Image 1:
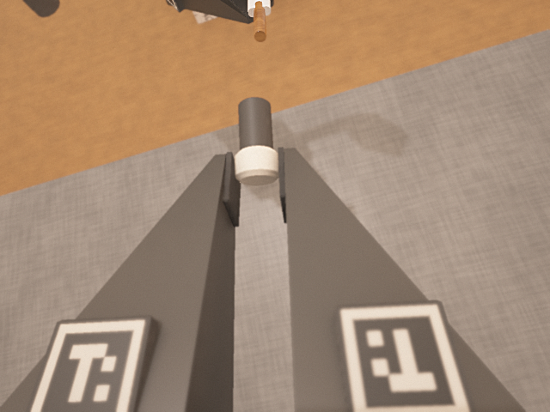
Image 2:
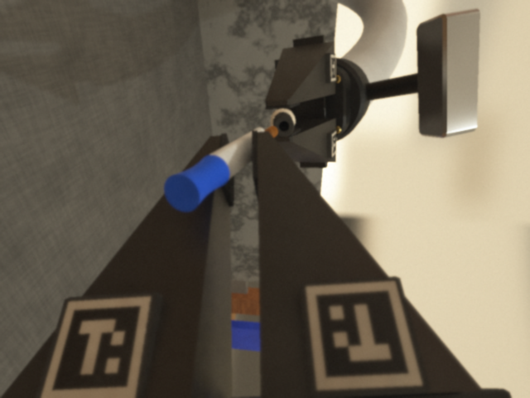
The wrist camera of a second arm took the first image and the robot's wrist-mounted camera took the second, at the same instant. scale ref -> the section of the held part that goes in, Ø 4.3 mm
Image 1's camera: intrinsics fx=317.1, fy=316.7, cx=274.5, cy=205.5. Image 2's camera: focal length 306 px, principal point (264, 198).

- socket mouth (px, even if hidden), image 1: (254, 105)
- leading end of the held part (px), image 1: (260, 36)
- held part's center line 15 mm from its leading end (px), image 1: (259, 11)
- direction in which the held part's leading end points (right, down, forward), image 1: [0.04, 0.87, -0.48]
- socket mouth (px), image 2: (283, 126)
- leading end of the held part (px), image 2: (272, 131)
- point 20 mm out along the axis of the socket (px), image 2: (285, 133)
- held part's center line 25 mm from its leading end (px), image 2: (250, 146)
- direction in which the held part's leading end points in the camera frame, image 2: [0.30, -0.38, 0.87]
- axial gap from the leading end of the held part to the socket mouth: 28.3 mm
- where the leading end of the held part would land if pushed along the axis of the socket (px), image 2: (272, 121)
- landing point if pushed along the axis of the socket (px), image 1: (264, 112)
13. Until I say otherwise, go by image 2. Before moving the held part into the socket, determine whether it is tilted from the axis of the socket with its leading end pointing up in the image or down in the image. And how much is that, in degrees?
2° up
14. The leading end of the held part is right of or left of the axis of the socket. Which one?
left
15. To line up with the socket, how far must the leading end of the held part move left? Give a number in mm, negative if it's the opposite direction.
-5.3
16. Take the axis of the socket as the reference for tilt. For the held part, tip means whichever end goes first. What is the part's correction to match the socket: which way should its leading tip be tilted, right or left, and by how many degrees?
Left, 16 degrees
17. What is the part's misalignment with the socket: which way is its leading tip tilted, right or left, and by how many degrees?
Right, 16 degrees
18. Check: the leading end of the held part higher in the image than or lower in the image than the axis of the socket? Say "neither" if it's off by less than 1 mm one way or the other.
higher
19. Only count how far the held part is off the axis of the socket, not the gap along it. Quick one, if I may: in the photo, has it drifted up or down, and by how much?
Up, 2.0 mm
